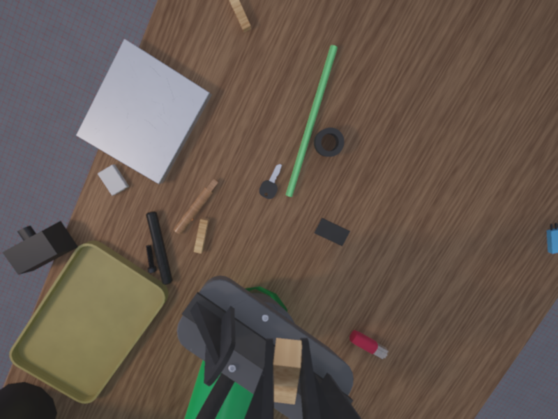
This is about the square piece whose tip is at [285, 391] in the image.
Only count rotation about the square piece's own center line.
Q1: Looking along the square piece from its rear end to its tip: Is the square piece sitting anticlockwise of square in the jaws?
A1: no
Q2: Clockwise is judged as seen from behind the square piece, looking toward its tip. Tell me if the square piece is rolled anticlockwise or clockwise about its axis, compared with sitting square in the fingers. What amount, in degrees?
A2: clockwise, 7 degrees
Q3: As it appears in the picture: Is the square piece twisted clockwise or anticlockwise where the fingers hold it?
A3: clockwise
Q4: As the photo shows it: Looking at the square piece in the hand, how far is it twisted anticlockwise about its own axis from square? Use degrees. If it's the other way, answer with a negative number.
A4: -7
